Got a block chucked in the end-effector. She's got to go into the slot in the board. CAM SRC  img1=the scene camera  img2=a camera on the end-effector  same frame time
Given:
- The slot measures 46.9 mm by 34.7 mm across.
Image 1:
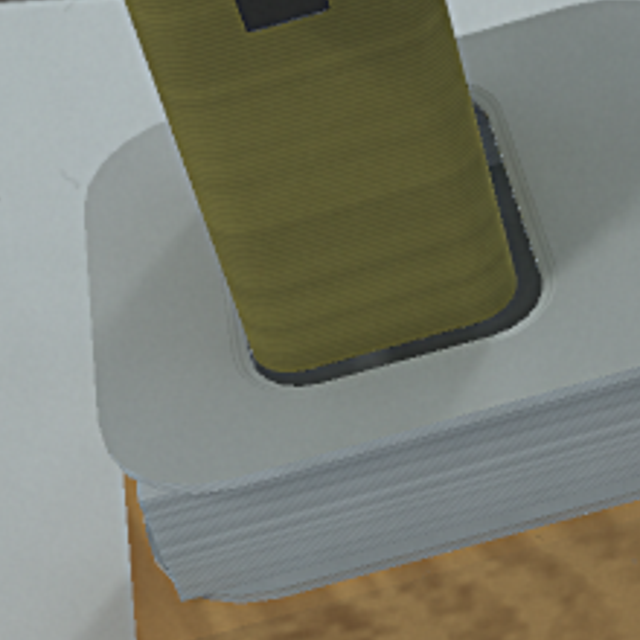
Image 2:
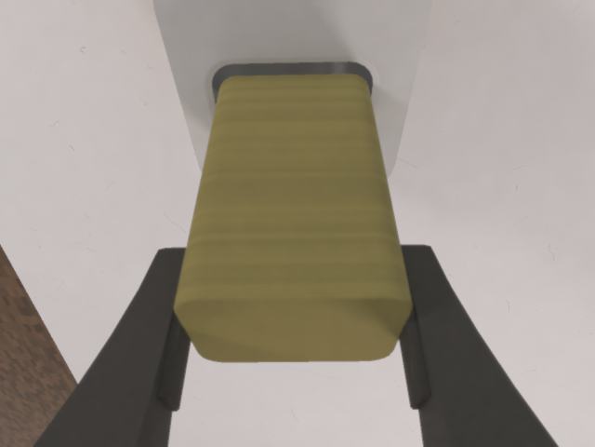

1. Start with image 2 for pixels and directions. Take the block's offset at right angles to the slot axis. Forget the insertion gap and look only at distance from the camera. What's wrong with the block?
Too far from the camera.
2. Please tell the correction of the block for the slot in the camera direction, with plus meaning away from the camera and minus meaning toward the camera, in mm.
-1.2 mm
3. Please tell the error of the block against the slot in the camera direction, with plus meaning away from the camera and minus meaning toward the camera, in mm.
+1.2 mm
